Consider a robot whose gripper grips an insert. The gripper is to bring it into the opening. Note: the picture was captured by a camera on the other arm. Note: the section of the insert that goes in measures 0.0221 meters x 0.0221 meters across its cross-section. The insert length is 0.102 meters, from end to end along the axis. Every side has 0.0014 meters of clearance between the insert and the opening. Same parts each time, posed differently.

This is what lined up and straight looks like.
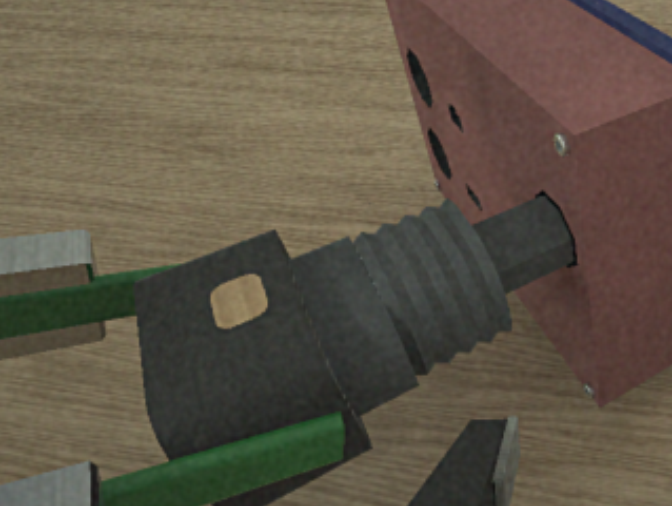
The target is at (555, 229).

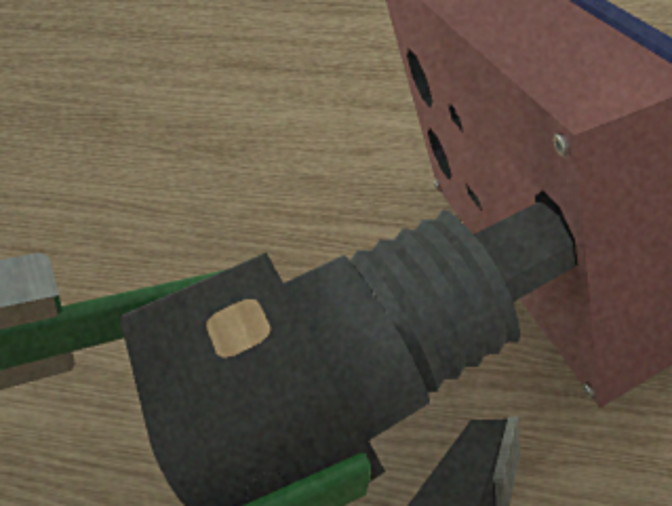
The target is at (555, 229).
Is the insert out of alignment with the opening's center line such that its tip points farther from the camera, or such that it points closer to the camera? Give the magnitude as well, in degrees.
4° farther

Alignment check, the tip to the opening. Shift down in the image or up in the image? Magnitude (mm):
1.5 mm up

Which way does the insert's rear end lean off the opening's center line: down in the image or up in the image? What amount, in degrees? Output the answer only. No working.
3° down

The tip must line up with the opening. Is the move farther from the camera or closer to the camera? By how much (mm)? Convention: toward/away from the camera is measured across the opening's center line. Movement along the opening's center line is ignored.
1.8 mm farther
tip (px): (554, 235)
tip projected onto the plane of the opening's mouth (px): (559, 233)
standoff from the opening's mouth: 1.9 mm

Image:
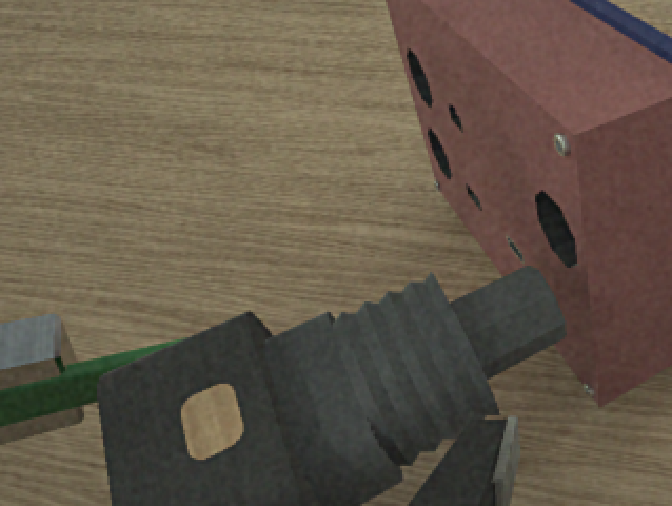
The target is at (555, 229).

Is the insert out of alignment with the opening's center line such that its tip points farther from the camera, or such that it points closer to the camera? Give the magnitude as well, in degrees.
4° closer

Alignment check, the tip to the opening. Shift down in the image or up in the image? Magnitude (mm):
18.0 mm up

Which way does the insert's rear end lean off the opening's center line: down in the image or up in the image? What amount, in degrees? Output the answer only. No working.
0°

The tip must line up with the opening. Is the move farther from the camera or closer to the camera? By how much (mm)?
4.7 mm farther
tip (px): (548, 300)
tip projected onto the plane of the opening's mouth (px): (585, 281)
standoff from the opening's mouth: 12.7 mm

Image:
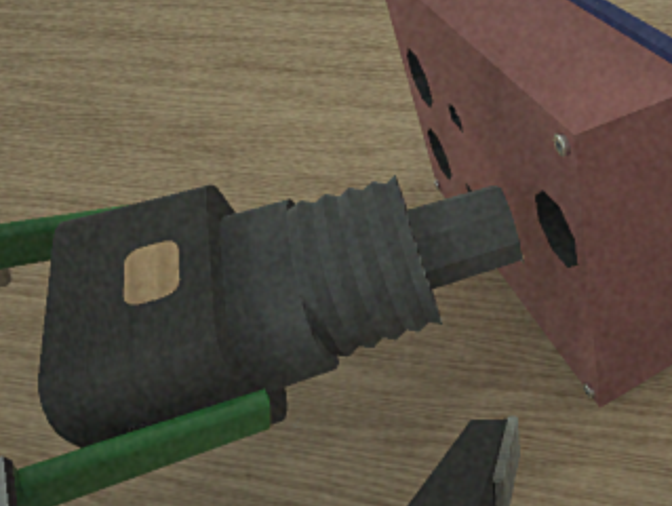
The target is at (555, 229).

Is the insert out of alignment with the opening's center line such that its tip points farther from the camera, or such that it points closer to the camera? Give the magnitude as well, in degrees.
8° closer

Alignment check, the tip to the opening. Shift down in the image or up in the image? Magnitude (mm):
7.8 mm down

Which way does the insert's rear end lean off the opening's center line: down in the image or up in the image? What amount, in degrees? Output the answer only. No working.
7° up

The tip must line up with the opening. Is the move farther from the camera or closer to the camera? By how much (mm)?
5.9 mm farther
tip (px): (509, 221)
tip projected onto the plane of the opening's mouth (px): (550, 203)
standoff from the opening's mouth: 13.7 mm

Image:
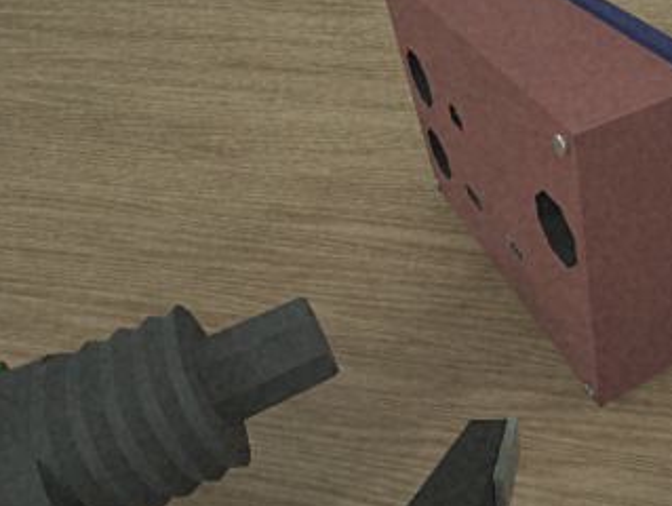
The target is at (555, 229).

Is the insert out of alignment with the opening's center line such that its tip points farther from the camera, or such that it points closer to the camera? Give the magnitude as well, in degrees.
0°

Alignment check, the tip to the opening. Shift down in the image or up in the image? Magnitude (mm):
0.2 mm down

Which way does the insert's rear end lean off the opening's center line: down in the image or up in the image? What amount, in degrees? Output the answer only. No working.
0°

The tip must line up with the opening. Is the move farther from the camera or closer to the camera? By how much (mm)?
0.2 mm farther
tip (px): (322, 334)
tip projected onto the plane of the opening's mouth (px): (555, 229)
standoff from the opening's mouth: 70.0 mm

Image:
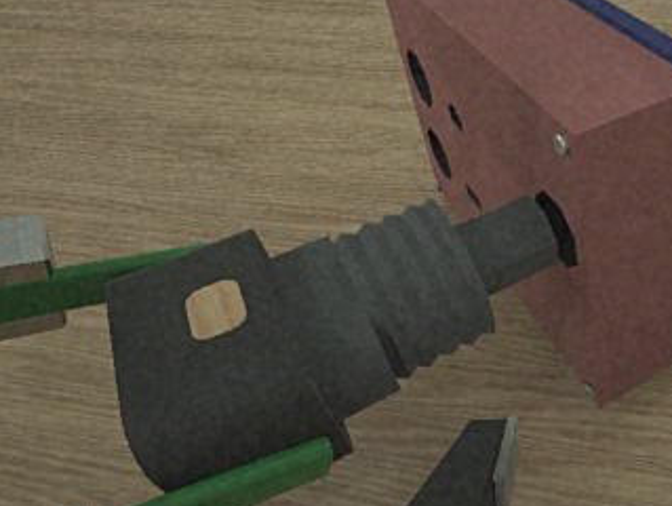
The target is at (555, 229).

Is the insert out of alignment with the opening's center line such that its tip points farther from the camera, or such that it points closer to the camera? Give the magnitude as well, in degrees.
0°

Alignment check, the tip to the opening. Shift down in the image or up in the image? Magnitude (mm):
2.1 mm down

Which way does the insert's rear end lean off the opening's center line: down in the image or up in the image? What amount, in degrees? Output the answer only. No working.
0°

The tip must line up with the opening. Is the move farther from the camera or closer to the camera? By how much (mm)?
0.6 mm farther
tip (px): (540, 229)
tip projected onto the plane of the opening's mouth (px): (553, 223)
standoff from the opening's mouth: 4.6 mm

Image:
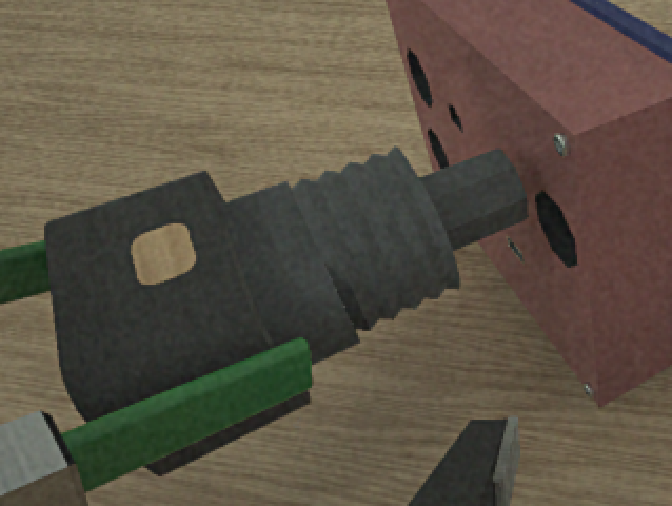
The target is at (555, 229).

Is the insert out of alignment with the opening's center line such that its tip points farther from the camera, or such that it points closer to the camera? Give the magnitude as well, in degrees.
0°

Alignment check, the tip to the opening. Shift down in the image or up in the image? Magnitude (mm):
18.0 mm down

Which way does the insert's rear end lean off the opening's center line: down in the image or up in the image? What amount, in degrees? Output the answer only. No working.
0°

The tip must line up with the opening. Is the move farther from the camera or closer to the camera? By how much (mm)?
3.9 mm farther
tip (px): (510, 183)
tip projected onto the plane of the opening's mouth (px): (535, 173)
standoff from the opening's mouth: 8.3 mm

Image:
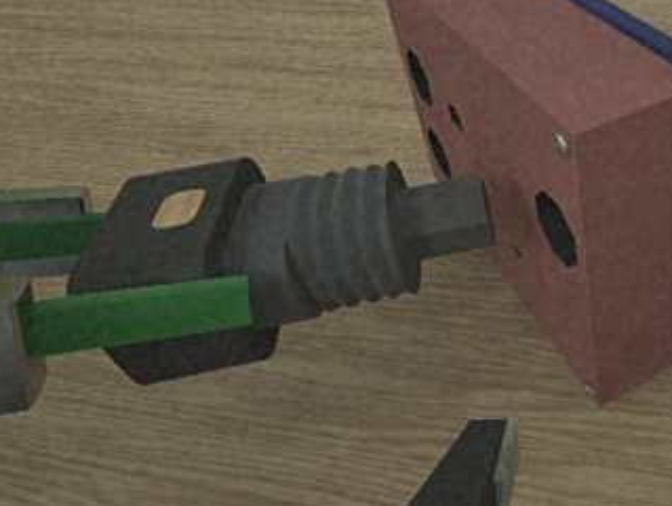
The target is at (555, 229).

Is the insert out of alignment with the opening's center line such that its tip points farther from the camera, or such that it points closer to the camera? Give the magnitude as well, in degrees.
17° closer

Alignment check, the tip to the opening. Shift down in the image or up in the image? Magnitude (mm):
13.9 mm down

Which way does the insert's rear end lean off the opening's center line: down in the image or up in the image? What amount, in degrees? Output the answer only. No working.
13° up

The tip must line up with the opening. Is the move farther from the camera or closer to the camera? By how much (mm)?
13.7 mm closer
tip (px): (488, 210)
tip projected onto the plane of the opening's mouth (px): (525, 194)
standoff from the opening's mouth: 13.4 mm
